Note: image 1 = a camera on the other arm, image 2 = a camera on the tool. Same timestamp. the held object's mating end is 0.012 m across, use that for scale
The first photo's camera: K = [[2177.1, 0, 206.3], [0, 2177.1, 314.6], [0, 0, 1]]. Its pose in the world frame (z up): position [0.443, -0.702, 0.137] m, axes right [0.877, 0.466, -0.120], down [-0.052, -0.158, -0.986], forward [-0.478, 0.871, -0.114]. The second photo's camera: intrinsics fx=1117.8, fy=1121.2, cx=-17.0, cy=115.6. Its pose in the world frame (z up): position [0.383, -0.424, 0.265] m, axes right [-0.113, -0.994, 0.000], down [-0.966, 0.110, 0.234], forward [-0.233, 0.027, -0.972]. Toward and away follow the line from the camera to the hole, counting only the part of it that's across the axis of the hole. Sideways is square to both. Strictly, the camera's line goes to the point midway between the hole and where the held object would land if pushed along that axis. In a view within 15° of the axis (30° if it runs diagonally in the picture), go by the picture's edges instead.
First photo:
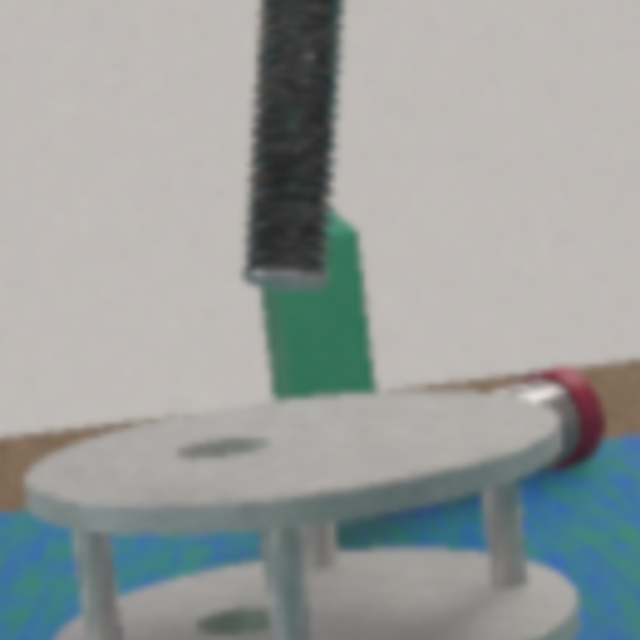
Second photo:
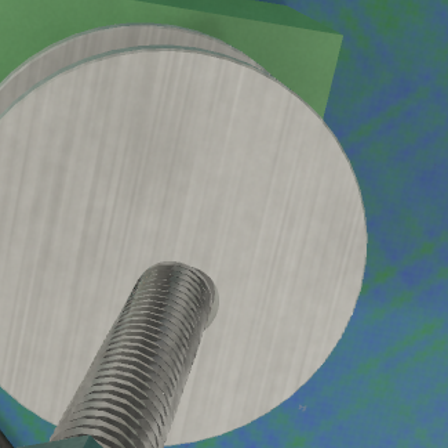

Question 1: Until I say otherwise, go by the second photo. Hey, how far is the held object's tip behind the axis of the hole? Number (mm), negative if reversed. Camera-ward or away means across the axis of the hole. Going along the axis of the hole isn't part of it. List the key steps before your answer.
The second photo: tip at (173, 296), hole at (179, 302)
The first photo: tip at (285, 283), hole at (221, 448)
Let g be the gap along the axis, d the offset away from the second photo's camera, and s the offset to the right in the second photo
s ≈ -0.5 mm
In the second photo it looks -1.2 mm out along the axis: 0.42 g + 0.91 d = -1.2
In the first photo it looks 20.6 mm out along the axis: 0.98 g + 0.04 d - 0.17 s = 20.6
Solving: g = 21.4 mm, d = -11.2 mm
Answer: -11.2

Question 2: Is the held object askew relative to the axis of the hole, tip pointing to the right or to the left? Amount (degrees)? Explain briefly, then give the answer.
Tip at (173, 296)
30 mm back along its center line: (134, 385)
If it were straight, that would be at (213, 391)
The difference has a component of 71.1 px to the left
At about 8.01 px/mm, that's 71.1 / 8.01 = 8.9 mm
Its rear end leans asin(8.9 / 30) = 17° that way, so its tip points to the right
Answer: right, 17°

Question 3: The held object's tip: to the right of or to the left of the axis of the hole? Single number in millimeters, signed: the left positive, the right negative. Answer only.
0.5

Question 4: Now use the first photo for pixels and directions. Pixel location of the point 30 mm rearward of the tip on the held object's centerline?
(298, 64)

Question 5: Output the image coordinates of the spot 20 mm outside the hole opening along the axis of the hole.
(203, 301)

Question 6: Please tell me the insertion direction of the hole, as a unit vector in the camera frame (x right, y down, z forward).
[0.12, 0.99, 0.11]

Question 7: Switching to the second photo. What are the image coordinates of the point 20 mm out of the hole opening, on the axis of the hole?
(201, 354)

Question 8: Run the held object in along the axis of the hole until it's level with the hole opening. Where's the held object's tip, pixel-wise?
(152, 247)

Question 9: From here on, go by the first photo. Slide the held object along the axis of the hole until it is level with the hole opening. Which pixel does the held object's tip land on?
(303, 440)

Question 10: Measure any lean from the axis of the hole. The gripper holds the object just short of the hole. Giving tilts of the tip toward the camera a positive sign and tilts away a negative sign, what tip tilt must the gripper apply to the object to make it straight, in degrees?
-16°

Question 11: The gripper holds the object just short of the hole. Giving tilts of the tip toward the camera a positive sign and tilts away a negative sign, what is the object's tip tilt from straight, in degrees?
+16°
